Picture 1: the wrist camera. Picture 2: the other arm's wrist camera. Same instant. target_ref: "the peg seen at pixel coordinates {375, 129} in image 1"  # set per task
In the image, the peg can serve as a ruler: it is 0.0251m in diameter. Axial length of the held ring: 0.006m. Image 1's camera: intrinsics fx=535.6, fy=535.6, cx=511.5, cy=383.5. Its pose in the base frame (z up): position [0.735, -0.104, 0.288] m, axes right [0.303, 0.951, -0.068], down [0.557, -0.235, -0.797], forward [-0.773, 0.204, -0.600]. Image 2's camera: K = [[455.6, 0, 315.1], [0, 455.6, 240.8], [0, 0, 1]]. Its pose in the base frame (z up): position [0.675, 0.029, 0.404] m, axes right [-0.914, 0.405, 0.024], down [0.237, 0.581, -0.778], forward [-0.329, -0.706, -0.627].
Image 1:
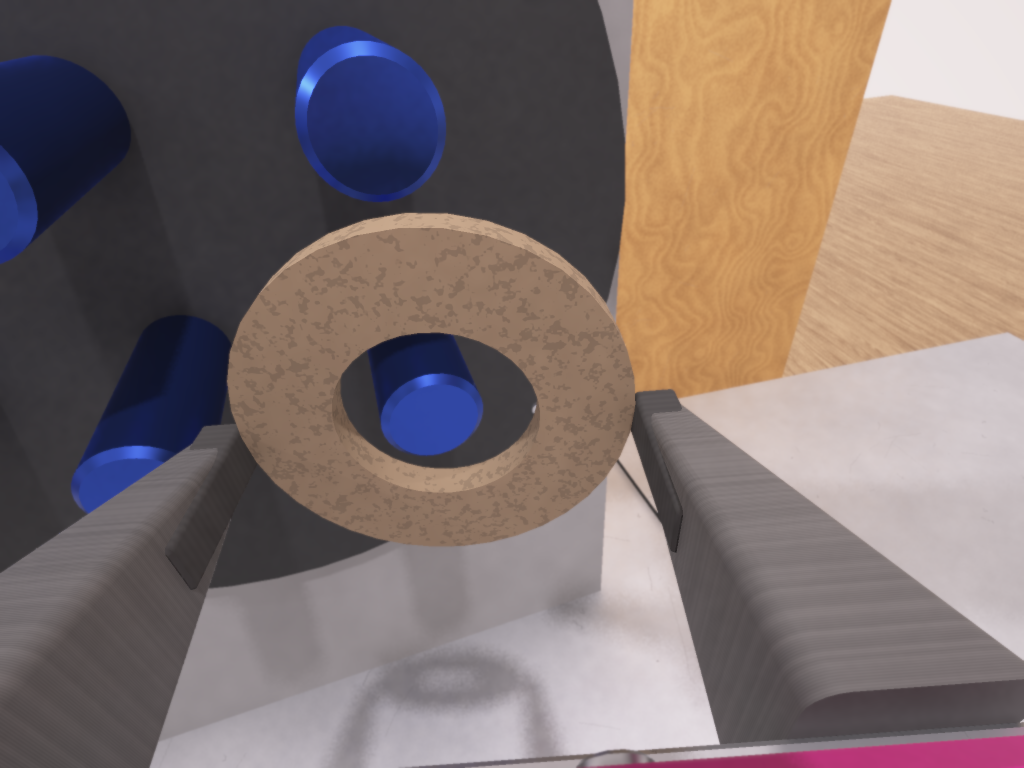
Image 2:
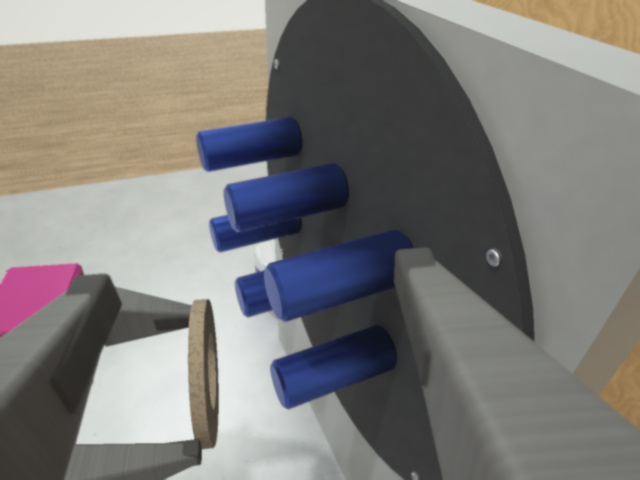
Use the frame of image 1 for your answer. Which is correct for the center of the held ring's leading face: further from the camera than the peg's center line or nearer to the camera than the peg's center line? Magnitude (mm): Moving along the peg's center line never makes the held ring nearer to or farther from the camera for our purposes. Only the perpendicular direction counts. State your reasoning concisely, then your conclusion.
Image 1: leading end at (440, 398), peg at (375, 129)
Image 2: leading end at (212, 370), peg at (272, 293)
Let g be the gap along the axis, d the offset away from image 1's camera, and s the offset to the right in image 1
s ≈ -6.5 mm
In image 1 it looks 39.1 mm out along the axis: 0.19 g + 0.97 d + 0.16 s = 39.1
In image 2 it looks 34.2 mm out along the axis: 0.98 g + 0.13 d - 0.17 s = 34.2
Solving: g = 29.0 mm, d = 35.7 mm
Final answer: 35.7 mm further
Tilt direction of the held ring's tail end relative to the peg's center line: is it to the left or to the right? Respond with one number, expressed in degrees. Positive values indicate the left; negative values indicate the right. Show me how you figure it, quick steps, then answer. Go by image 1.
Leading end at (440, 398)
10 mm back along its center line: (435, 438)
If it were straight, that would be at (453, 436)
The difference has a component of 17.2 px to the left
At about 6.65 px/mm, that's 17.2 / 6.65 = 2.6 mm
Its tail end leans asin(2.6 / 10) = 15° that way, so its leading end points to the right
Final answer: 15
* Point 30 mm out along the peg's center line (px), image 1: (400, 175)
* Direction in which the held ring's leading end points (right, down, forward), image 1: [-0.04, -0.59, 0.81]
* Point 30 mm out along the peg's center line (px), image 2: (199, 315)
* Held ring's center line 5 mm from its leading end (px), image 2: (200, 371)
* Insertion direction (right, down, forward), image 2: [0.91, -0.24, 0.33]
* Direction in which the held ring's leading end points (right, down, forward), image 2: [0.99, -0.06, 0.14]
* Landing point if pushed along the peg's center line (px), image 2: (275, 349)
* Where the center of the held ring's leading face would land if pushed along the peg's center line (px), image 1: (412, 318)
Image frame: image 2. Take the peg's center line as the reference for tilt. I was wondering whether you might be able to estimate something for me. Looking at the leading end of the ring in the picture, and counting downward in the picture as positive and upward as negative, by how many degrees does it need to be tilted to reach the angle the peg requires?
-12°
